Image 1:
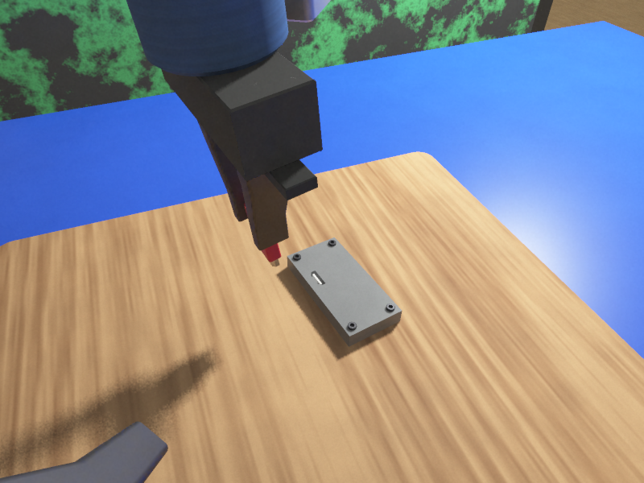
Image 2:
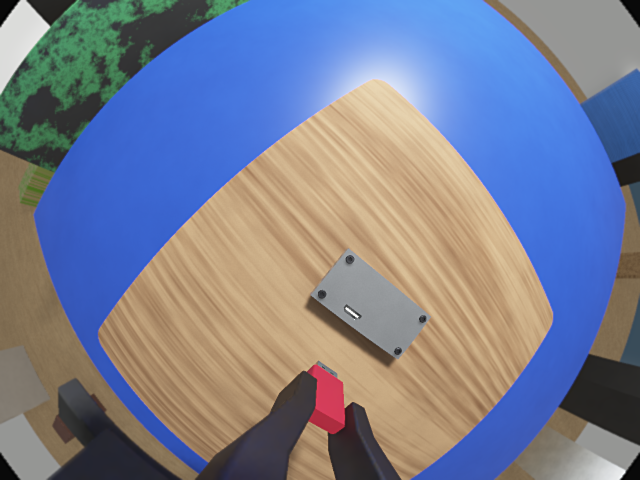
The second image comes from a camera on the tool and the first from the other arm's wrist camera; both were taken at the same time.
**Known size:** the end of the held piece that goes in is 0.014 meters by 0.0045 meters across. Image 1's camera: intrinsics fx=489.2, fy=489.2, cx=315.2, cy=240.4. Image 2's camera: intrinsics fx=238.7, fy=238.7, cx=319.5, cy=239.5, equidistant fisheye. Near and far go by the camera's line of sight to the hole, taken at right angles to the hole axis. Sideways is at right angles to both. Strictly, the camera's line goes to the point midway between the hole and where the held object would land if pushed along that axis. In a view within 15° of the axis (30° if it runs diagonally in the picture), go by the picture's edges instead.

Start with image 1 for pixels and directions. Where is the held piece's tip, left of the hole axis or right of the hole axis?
Left
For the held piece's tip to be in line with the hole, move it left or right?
Right
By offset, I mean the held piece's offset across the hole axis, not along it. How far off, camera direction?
15 mm too close to the camera.
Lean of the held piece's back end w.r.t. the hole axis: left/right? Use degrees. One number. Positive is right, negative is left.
-8
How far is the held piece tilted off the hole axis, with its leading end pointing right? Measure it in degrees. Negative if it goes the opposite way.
+8
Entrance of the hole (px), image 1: (317, 278)
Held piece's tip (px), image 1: (271, 260)
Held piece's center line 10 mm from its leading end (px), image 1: (268, 249)
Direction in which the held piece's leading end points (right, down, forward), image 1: [0.14, 0.69, 0.71]
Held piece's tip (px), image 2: (325, 369)
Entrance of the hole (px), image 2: (352, 312)
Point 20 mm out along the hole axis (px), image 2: (358, 319)
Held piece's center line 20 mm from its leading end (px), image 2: (324, 389)
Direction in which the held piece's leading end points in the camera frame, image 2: [0.06, -0.03, 1.00]
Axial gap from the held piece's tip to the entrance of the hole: 0.034 m
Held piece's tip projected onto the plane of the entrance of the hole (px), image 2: (321, 348)
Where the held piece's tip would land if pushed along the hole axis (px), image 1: (274, 296)
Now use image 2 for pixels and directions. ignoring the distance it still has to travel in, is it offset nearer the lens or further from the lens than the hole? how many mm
further from the lens, 16 mm
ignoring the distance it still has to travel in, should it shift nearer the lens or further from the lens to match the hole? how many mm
nearer the lens, 16 mm
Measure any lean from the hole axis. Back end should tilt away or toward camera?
toward
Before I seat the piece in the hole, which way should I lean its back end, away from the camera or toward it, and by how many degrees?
Toward the camera, by 4 degrees.
